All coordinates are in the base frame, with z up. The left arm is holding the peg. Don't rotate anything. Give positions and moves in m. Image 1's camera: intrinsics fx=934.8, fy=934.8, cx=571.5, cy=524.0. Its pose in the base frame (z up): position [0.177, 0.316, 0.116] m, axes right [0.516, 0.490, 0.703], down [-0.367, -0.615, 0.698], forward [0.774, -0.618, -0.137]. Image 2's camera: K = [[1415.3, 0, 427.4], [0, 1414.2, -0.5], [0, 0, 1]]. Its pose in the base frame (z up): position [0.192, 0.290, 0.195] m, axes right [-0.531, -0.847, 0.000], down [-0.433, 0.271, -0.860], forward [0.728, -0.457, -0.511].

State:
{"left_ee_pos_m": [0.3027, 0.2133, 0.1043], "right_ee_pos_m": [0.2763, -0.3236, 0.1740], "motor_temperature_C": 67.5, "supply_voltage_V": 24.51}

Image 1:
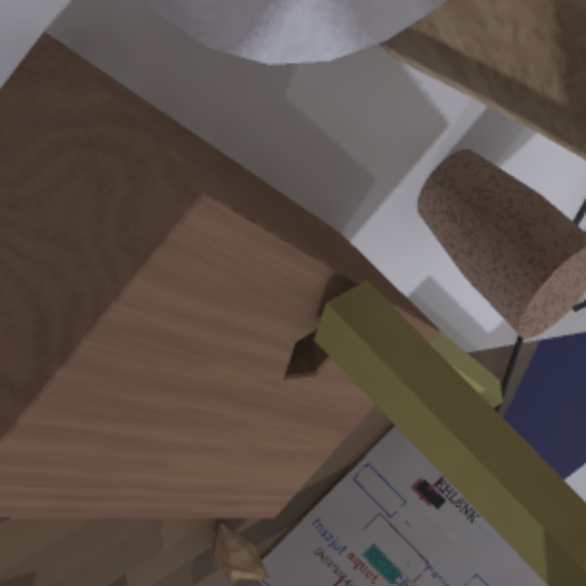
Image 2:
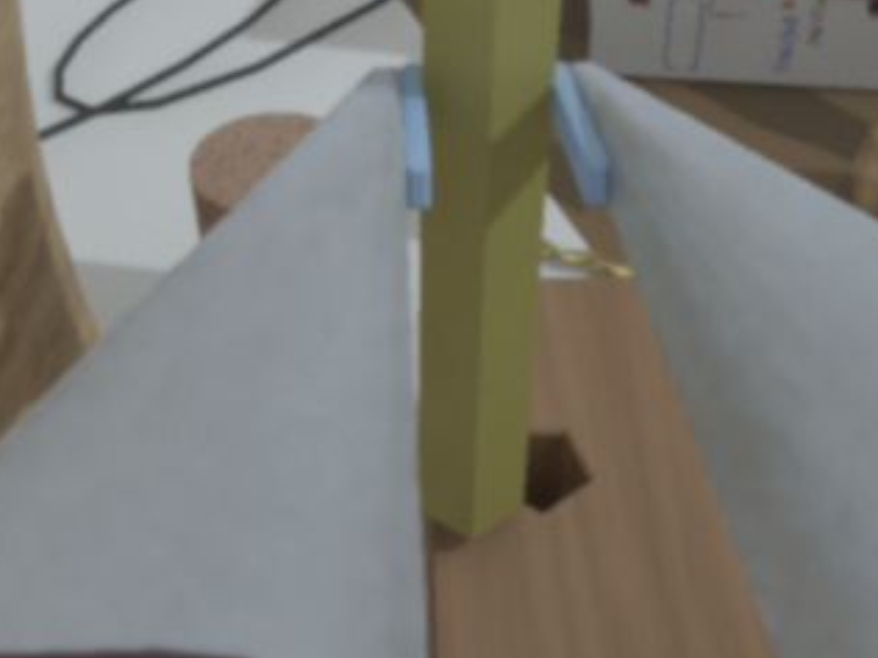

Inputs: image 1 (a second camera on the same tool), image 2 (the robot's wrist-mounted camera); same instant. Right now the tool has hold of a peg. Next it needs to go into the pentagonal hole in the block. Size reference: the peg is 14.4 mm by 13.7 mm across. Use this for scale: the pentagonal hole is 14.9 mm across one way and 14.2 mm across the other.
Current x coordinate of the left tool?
0.3027

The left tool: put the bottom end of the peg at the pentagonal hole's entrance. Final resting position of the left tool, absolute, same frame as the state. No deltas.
[0.3035, 0.2011, 0.1013]

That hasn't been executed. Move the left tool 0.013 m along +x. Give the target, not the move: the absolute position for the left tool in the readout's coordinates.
[0.3157, 0.2133, 0.1043]

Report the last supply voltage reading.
24.51 V
